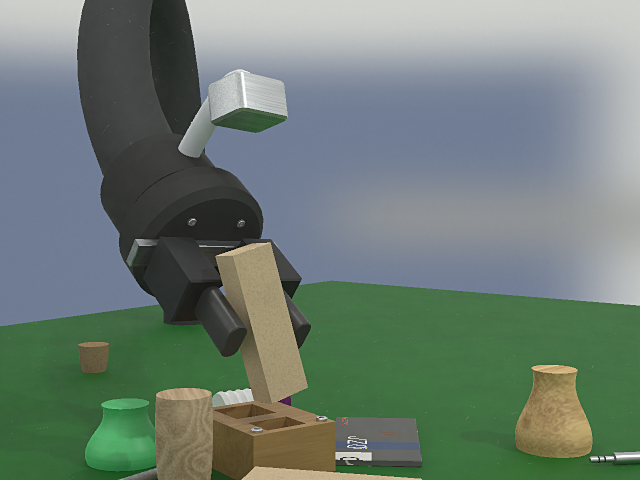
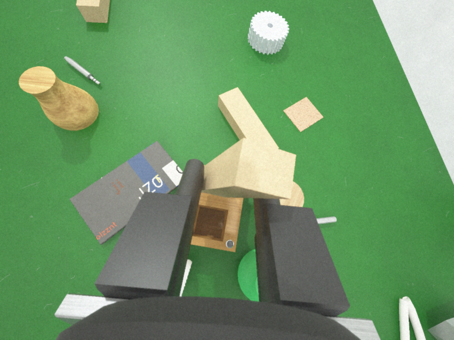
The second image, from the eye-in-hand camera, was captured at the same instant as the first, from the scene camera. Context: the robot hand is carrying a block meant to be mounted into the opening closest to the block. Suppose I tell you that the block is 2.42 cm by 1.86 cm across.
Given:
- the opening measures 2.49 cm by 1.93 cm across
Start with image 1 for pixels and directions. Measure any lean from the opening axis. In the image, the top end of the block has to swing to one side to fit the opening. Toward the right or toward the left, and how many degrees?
Toward the right, 14°
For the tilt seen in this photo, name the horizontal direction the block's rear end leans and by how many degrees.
Left, 14°
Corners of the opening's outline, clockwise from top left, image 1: (247, 423), (286, 416), (306, 423), (267, 430)
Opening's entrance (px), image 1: (277, 423)
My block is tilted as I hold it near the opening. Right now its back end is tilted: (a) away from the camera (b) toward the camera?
b
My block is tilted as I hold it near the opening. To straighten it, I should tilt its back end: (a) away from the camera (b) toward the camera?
a
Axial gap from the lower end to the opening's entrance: 15 mm
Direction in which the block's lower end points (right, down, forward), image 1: [0.24, 0.96, 0.14]
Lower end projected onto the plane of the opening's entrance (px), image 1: (280, 421)
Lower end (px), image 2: (213, 182)
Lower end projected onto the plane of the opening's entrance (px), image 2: (212, 186)
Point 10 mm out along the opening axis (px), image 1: (277, 405)
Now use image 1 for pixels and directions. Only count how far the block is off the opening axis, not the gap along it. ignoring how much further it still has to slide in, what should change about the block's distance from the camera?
make it closer
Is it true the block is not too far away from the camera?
No
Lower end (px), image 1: (280, 393)
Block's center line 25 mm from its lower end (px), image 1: (269, 350)
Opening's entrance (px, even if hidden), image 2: (218, 184)
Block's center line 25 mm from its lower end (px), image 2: (222, 180)
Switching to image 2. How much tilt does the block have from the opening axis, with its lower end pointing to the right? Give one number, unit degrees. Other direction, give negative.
-13
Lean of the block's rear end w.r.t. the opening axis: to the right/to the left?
Right
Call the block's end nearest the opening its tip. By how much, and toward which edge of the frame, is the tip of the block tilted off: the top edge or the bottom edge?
7° toward the top edge
